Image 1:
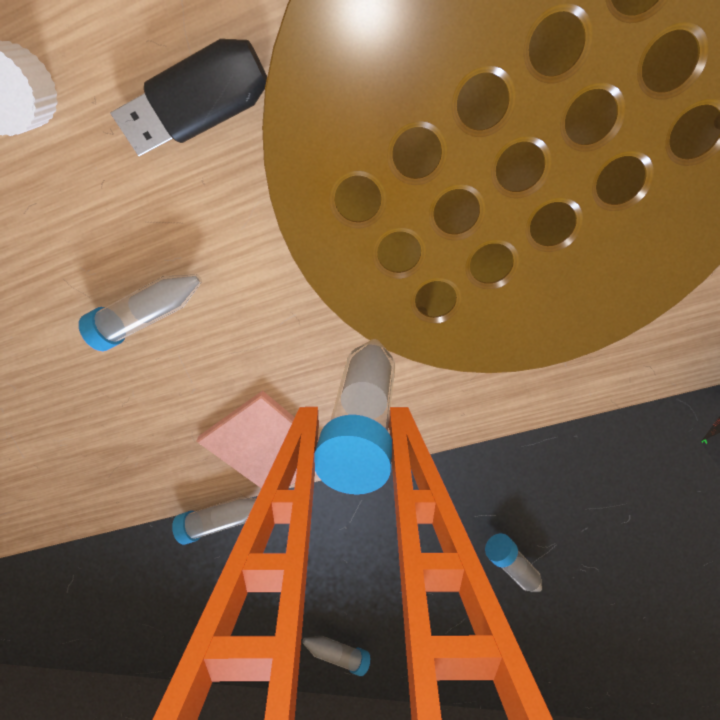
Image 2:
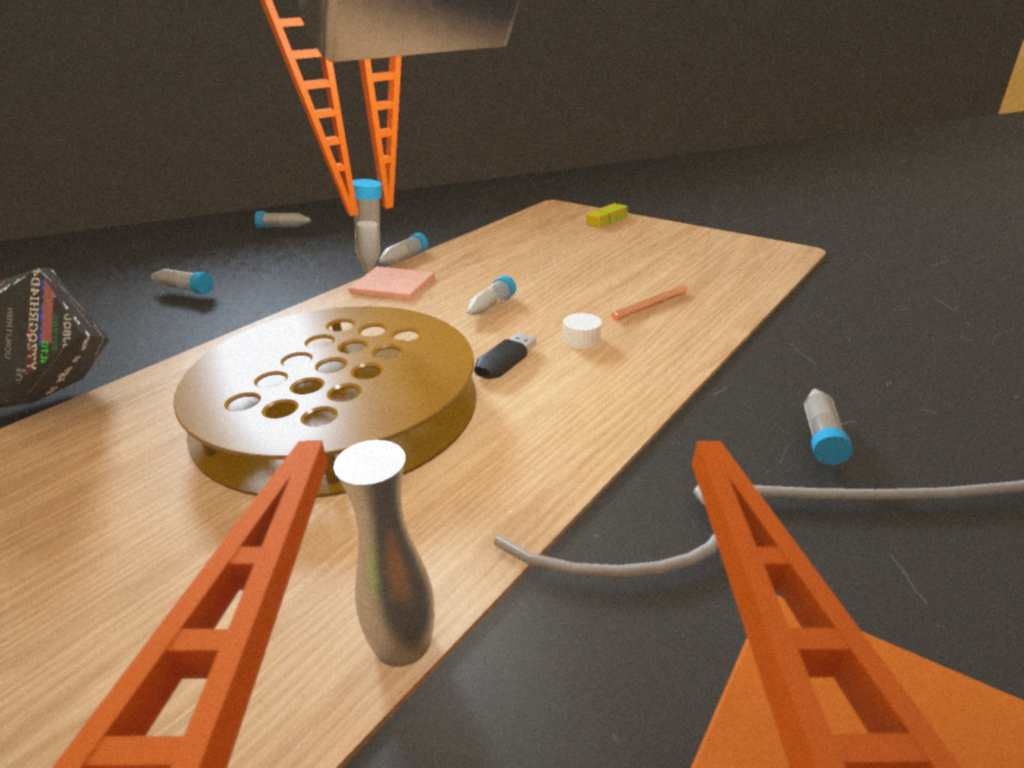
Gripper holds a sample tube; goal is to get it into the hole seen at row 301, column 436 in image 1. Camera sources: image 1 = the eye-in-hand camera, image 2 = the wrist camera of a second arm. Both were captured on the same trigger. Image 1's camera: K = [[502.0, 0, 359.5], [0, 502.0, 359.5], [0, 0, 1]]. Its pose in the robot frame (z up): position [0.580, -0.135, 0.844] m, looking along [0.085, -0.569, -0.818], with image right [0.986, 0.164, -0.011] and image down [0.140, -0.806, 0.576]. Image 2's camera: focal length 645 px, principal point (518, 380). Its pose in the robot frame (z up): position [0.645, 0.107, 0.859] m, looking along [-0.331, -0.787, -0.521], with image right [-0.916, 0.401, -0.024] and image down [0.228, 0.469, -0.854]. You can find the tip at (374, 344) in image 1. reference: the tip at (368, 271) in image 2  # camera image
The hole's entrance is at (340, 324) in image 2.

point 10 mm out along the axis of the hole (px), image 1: (440, 318)
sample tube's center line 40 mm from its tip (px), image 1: (354, 451)
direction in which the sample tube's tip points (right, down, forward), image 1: [0.12, -0.52, 0.85]
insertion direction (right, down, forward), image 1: [0.01, -0.58, 0.82]
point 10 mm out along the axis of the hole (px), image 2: (337, 306)
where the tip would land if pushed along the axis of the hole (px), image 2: (375, 316)
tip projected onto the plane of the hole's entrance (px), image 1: (373, 297)
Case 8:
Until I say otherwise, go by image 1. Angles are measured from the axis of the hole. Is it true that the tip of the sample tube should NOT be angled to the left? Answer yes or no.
no
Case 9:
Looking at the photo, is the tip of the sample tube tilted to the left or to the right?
To the right.
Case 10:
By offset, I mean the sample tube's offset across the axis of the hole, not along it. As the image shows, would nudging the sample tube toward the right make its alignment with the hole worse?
No
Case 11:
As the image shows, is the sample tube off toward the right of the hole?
No
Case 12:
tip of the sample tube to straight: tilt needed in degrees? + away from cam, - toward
-5°
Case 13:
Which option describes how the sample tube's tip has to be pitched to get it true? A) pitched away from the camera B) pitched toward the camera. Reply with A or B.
B
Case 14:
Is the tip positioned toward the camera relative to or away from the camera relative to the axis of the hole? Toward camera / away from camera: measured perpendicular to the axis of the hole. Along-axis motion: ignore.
toward
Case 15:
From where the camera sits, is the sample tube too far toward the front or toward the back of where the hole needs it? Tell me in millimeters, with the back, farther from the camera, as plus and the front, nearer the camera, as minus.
-4.1 mm
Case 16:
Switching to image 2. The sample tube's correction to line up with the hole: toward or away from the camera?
Toward
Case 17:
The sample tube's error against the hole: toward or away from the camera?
Away
